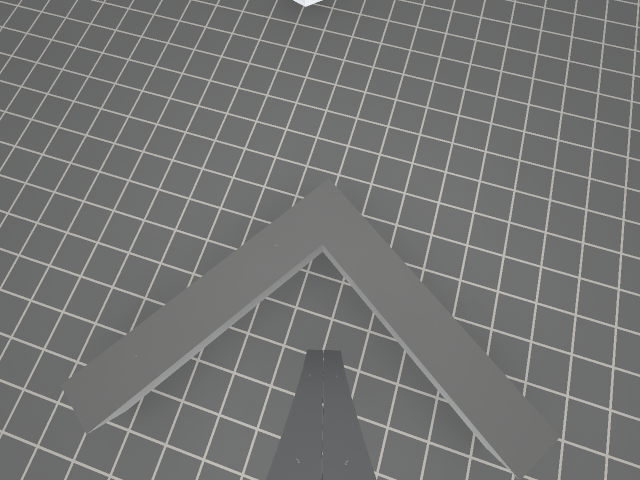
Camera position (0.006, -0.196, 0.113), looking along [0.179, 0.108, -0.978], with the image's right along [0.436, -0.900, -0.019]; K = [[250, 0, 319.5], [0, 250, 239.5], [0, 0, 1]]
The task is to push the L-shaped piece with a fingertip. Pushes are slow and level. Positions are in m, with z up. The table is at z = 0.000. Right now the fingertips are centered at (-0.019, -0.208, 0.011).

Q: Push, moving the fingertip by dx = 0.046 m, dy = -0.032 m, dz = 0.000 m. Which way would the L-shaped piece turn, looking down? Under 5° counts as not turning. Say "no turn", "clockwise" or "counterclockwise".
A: counterclockwise

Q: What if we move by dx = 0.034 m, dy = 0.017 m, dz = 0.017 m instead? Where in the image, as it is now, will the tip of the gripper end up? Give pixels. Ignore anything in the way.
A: (320, 260)
